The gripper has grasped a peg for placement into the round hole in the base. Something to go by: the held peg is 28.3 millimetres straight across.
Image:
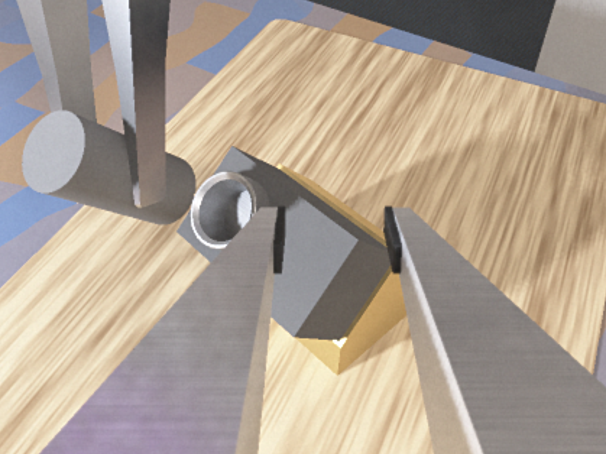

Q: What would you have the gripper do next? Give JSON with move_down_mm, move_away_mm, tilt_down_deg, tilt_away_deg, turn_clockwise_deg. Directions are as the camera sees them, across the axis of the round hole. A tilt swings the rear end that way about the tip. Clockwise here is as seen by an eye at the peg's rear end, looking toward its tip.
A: {"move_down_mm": 0.0, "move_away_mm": 0.0, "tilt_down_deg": 0, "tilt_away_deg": 0, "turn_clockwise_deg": 0}
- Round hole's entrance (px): (222, 209)
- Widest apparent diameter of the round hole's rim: 64 px
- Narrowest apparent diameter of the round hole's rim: 51 px
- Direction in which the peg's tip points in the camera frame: [0.46, 0.24, 0.86]
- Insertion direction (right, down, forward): [0.46, 0.24, 0.86]
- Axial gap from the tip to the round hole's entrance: 38.6 mm
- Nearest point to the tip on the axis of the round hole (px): (167, 190)
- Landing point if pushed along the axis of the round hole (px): (222, 209)
